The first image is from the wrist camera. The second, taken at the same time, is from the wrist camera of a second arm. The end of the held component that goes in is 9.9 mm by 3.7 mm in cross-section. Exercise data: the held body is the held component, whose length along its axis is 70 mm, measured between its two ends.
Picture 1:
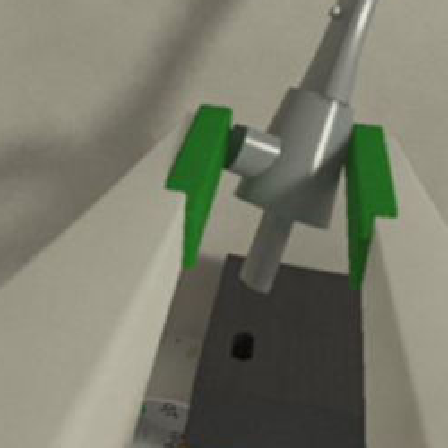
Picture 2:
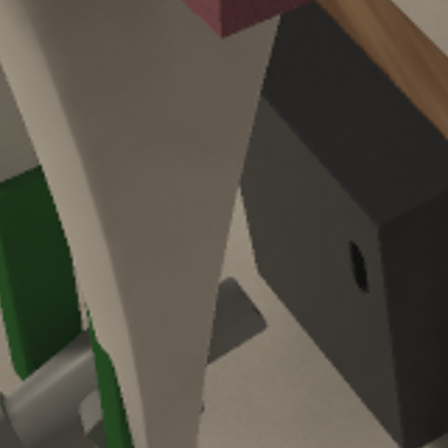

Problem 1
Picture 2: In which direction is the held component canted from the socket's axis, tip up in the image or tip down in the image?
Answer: Up
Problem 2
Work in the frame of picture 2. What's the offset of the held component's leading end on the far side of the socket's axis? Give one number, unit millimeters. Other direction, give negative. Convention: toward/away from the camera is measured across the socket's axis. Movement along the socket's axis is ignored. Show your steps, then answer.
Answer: Picture 2: tip at (250, 301), socket at (358, 268)
Picture 1: tip at (253, 284), socket at (242, 345)
Let g be the gap along the axis, d the offset away from picture 2's camera, and s the offset downward in picture 2
s ≈ -3.0 mm
In picture 2 it looks 15.4 mm out along the axis: 0.96 g + 0.29 d = 15.4
In picture 1 it looks -0.2 mm across the axis (right is positive): 0.6 d - 0.8 s = -0.2
Solving: g = 17.4 mm, d = -4.3 mm
Answer: -4.3
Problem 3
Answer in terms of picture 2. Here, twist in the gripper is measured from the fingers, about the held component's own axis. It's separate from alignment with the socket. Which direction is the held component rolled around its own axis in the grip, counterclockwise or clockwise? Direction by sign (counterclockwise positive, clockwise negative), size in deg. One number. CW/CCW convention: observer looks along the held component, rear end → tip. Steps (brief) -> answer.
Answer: Across its tip, its midline runs from (232, 279) to (266, 323)
Square in the fingers, that would run from (236, 287) to (263, 316)
So it's rolled about 20° counterclockwise
Answer: 20
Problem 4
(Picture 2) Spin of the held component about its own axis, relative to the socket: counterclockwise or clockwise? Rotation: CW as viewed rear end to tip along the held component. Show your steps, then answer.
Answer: Across its tip, its midline runs from (232, 279) to (266, 323)
Matched to the socket, that would run from (235, 285) to (264, 317)
So it's rolled about 17° counterclockwise
Answer: Counterclockwise
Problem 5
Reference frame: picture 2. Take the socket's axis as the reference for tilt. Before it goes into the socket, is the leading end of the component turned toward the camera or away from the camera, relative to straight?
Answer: toward
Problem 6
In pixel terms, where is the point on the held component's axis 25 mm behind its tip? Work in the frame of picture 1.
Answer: (301, 154)
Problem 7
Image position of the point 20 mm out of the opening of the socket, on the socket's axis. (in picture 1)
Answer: (259, 258)
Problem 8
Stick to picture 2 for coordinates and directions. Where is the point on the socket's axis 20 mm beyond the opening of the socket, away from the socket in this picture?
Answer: (237, 333)
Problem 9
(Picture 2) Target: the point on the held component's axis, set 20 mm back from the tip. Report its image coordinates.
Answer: (128, 377)
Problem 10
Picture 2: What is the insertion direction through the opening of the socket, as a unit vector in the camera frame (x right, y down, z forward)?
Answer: [0.83, -0.48, 0.29]
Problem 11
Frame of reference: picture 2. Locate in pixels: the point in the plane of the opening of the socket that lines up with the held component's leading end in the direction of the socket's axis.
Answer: (356, 245)
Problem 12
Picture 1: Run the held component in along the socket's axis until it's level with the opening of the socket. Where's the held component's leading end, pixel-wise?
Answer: (239, 360)
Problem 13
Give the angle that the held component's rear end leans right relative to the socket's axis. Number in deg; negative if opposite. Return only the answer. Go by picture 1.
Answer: 9
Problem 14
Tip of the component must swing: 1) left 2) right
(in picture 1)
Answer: 2
